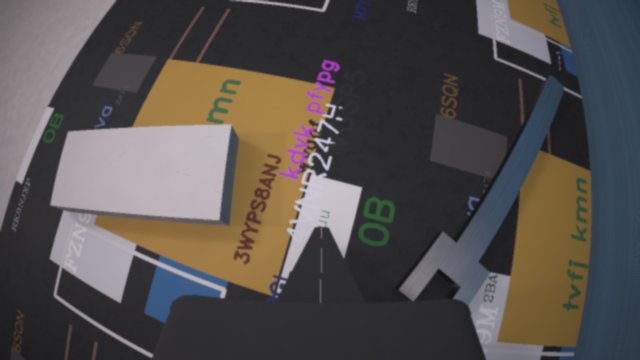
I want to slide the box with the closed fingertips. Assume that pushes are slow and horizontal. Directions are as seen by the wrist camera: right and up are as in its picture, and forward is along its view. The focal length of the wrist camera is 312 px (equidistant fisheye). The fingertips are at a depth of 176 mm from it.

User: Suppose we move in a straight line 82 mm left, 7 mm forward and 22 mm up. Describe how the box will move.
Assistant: It slides along with almost no turn.

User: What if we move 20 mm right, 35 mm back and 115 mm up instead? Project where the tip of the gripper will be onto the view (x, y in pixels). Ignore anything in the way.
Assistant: (361, 9)
